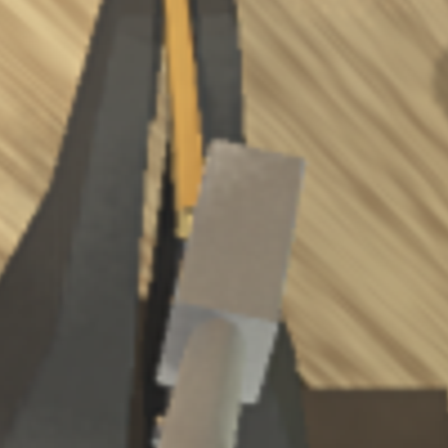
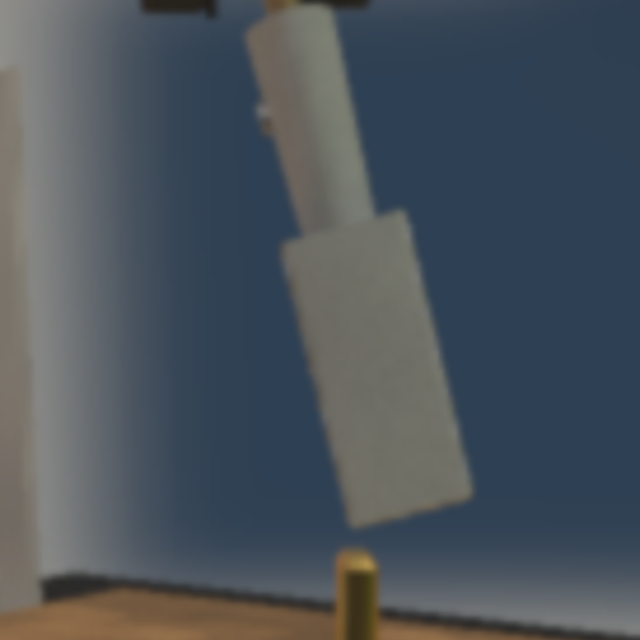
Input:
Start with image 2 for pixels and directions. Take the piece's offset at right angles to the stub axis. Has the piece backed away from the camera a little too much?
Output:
Yes
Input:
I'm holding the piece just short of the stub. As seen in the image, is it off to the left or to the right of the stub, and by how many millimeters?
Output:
To the right, 4.3 mm
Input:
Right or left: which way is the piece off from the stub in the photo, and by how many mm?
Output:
Right, 4.3 mm
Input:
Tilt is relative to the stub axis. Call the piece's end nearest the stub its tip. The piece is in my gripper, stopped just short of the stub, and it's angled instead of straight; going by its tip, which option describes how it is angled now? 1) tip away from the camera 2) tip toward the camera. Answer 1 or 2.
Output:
2
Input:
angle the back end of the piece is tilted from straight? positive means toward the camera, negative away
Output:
-5°
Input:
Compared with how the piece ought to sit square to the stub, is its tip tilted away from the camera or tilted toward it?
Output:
Toward it
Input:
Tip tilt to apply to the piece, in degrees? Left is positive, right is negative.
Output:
+15°
